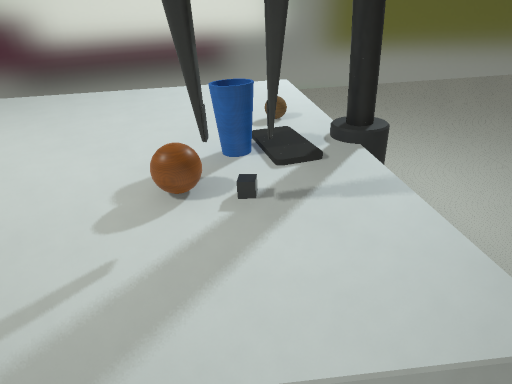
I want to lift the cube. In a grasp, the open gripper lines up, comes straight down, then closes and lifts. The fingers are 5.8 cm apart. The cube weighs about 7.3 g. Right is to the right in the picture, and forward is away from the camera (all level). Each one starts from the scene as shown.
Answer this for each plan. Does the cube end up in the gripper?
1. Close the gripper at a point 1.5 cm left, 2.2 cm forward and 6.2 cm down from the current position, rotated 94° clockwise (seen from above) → No
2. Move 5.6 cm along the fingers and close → No
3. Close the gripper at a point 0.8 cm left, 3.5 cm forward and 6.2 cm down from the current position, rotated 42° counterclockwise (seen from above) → No
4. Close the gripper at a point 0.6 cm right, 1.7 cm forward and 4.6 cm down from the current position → No
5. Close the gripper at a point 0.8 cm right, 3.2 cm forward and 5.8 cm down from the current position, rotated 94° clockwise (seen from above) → Yes
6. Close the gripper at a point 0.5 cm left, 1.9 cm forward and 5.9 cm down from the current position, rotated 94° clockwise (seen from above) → Yes
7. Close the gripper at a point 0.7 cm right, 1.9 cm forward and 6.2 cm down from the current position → Yes
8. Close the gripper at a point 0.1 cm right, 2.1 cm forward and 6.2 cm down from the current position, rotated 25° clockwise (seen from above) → Yes
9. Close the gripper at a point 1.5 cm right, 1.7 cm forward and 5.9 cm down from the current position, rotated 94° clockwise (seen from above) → Yes
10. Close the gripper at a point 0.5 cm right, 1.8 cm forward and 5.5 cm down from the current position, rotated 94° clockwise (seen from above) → Yes
